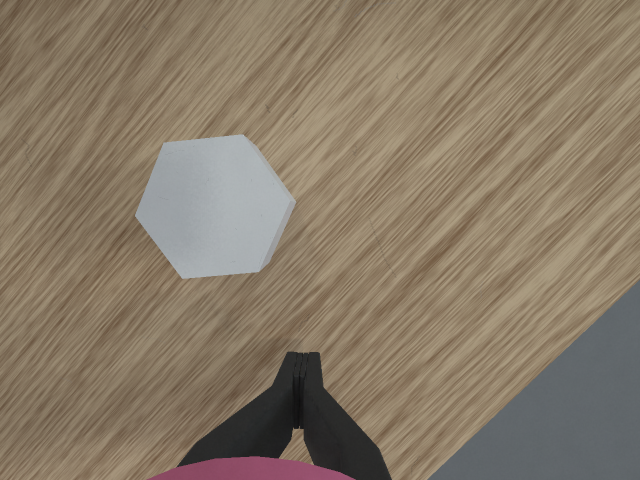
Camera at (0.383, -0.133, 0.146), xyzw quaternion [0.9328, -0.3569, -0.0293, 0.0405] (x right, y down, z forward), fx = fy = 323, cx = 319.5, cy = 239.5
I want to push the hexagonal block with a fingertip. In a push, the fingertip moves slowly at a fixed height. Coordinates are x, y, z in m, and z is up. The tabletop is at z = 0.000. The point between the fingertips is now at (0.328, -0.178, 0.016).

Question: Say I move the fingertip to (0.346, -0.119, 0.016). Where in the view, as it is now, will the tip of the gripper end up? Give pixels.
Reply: (238, 243)

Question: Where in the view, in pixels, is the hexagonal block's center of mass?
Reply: (221, 208)

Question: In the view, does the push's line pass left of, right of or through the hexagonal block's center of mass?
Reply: Through it

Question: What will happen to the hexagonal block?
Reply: It slides along with almost no turn.
